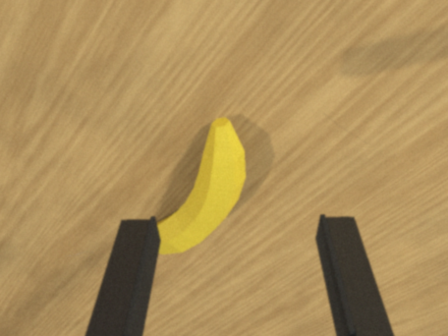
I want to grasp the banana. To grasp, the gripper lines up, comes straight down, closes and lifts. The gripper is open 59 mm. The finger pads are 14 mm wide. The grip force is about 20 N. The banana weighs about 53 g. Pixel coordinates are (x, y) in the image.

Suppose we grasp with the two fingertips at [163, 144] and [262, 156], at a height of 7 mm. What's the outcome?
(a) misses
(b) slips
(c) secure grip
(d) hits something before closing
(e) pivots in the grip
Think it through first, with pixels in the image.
Way in: clear.
The fingers overlap it by 16 mm from their tips.
Width at the pads: 26 mm
Once gripped, the pads press on it about 10° from head-on.
Weight: about 53 g
Center of mass: [199, 205], 46 mm horizontally from the middle of where it's gripped
The pads can hold that.
Answer: c
